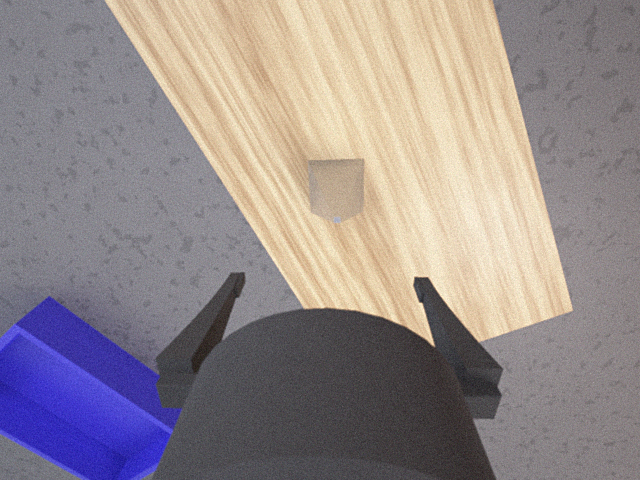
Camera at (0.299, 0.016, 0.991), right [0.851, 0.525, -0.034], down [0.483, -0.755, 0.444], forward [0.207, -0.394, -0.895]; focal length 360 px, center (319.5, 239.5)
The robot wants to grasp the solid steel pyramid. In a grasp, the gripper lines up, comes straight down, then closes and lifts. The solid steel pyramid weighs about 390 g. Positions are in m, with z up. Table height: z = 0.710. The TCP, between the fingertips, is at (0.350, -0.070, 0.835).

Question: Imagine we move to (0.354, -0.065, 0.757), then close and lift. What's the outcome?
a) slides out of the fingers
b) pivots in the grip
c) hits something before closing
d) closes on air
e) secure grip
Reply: e

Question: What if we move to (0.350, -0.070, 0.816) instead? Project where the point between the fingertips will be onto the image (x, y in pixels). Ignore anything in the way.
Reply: (328, 261)

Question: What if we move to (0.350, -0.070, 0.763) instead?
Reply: (330, 222)

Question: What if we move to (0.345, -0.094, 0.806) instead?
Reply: (300, 277)

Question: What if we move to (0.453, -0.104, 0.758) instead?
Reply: (416, 316)
